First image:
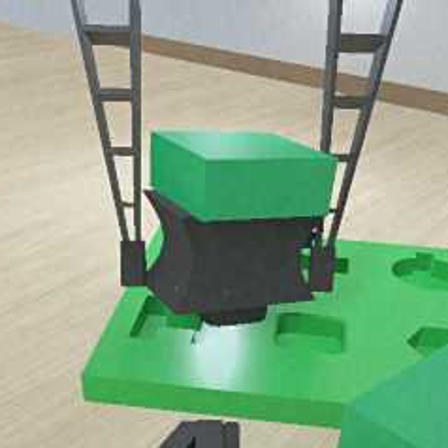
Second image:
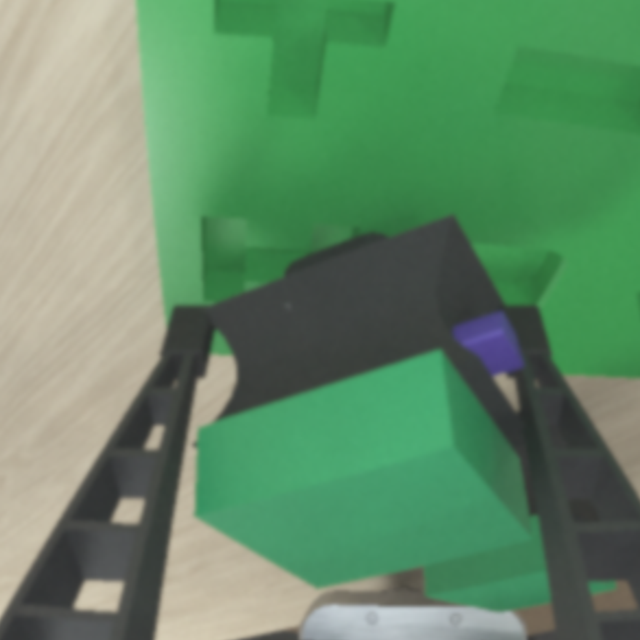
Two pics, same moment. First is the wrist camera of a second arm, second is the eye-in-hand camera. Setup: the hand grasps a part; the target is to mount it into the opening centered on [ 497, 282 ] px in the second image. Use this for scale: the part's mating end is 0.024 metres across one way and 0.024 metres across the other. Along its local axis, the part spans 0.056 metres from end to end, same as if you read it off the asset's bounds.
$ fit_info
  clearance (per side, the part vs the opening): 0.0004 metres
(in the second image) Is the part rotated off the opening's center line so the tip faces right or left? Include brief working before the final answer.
Tip at (355, 278)
50 mm back along its center line: (371, 500)
If it were straight, that would be at (356, 512)
The difference has a component of 18.1 px right
At about 5.67 px/mm, that's 18.1 / 5.67 = 3.2 mm
Its tail end leans asin(3.2 / 50) = 4° that way, so its tip points left
=> left

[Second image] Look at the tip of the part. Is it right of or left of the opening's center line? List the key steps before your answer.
Tip at (355, 278), opening at (497, 282)
Gap along the axis ≈ 3.3 mm
Pushed straight in, it lands at (354, 265)
Its miss has a component of 141.2 px left
Scale that way ≈ 4.73 px/mm
Offset = 141.2 / 4.73 = 29.9 mm
=> left

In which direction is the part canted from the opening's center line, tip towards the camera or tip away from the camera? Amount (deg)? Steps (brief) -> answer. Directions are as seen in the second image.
If it were straight, the part would be seen about 56° from end-on
It's seen about 50° from end-on
Its tail end leans 56 - 50 = 6° towards the camera, so its tip points away from the camera
=> away, 6 deg

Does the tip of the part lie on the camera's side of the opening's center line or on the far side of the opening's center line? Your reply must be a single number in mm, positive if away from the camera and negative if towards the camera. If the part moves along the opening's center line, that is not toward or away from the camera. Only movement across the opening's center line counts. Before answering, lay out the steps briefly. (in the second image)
The second image: tip at (355, 278), opening at (497, 282)
The first image: tip at (225, 312), opening at (311, 332)
Let g be the gap along the axis, d the offset away from the second image's camera, and s the offset to the right in the second image
s ≈ -29.9 mm
In the second image it looks -4.0 mm out along the axis: 0.84 g + 0.54 d + 0.05 s = -4.0
In the first image it looks 3.4 mm out along the axis: 0.87 g - 0.48 d + 0.14 s = 3.4
Solving: g = 3.3 mm, d = -9.8 mm
=> -9.8

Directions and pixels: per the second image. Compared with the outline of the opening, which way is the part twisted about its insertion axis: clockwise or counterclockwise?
It's twisted counterclockwise.

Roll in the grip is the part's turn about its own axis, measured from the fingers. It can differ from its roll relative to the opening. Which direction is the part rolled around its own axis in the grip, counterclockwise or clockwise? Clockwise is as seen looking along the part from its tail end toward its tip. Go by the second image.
counterclockwise

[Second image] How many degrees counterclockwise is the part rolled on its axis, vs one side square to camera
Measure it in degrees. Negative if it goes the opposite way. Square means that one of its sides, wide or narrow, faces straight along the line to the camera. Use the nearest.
+23
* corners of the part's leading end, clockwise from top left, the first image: (183, 303), (238, 297), (268, 321), (210, 328)
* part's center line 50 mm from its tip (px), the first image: (239, 163)
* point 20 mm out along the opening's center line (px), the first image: (318, 280)
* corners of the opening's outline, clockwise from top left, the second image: (454, 244), (569, 254), (533, 315), (429, 308)
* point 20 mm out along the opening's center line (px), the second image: (505, 364)
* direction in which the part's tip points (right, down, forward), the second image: [-0.06, -0.81, 0.58]
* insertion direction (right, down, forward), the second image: [-0.01, -0.87, 0.48]
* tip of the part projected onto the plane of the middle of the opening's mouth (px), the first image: (225, 320)
